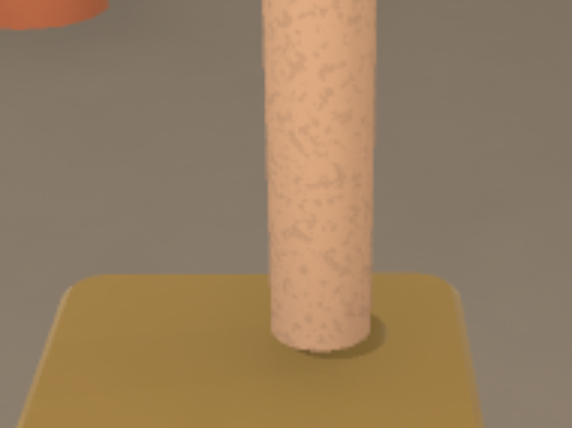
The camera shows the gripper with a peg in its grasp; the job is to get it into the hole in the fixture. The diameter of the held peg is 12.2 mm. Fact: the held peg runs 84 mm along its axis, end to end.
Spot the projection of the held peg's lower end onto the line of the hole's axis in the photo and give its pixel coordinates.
[335, 315]
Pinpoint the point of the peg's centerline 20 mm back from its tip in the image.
[320, 171]
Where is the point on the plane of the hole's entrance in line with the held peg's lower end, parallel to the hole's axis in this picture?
[320, 343]
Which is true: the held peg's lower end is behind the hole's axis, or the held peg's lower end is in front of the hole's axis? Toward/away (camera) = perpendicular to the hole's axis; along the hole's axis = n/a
in front
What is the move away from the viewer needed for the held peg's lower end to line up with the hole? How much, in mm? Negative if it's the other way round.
+3
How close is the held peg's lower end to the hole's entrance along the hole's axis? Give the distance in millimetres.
2 mm
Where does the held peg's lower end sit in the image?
[320, 327]
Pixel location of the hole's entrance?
[335, 331]
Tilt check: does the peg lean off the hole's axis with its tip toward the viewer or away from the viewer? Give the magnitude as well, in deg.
2.9° toward
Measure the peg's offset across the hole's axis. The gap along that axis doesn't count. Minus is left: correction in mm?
2 mm
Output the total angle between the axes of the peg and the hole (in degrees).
2.9
